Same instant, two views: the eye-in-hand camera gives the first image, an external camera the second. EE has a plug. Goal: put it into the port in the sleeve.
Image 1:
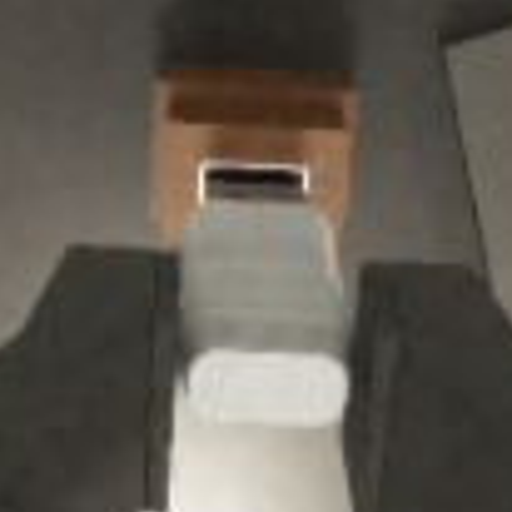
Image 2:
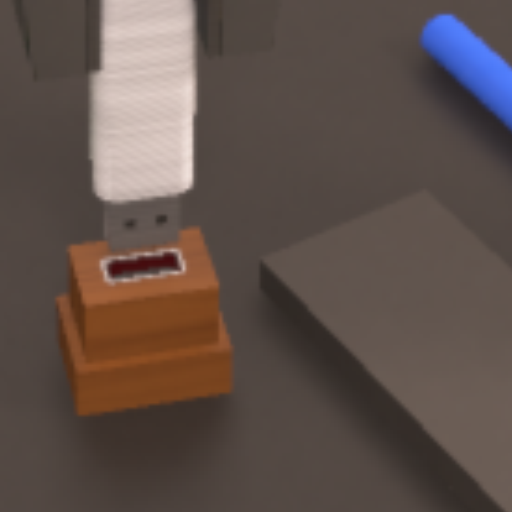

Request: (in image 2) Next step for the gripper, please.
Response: It's lined up and straight, so guide it straight in.
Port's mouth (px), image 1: (253, 187)
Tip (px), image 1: (253, 201)
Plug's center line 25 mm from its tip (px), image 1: (259, 273)
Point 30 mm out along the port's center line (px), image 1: (258, 270)
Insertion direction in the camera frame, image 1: [0.02, -0.48, 0.88]
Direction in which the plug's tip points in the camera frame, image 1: [0.02, -0.48, 0.88]
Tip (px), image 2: (142, 239)
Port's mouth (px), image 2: (143, 266)
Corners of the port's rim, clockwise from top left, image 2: (104, 261), (175, 251), (182, 270), (109, 281)
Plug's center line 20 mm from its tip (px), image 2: (142, 146)
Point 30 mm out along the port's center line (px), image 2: (142, 126)
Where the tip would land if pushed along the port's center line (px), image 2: (142, 266)
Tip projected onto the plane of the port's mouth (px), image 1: (252, 186)
